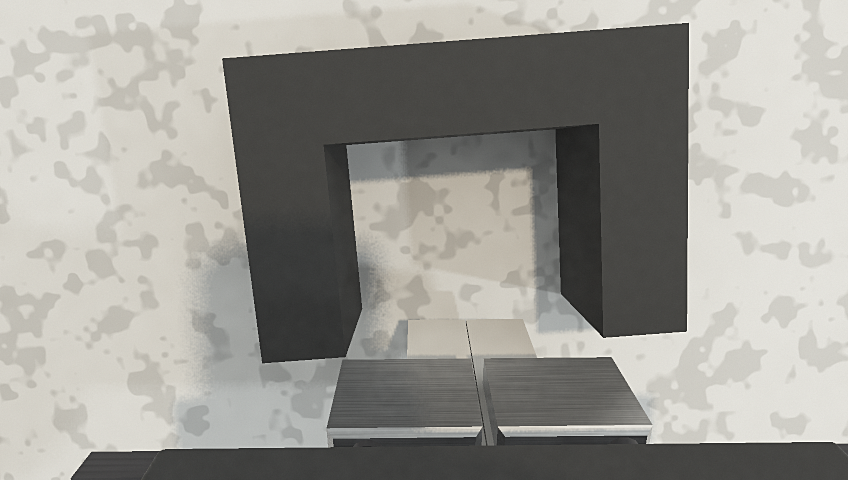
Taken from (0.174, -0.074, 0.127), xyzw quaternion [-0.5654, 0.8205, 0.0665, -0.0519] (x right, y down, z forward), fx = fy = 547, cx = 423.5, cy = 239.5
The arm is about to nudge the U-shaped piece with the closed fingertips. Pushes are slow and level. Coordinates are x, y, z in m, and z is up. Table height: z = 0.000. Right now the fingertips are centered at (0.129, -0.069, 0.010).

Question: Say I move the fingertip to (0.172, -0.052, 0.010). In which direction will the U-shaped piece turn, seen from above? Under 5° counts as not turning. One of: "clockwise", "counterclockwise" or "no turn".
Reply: clockwise

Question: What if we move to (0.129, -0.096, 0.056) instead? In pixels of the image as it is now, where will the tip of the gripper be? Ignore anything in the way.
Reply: (679, 390)

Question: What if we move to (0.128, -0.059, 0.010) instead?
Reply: (425, 362)
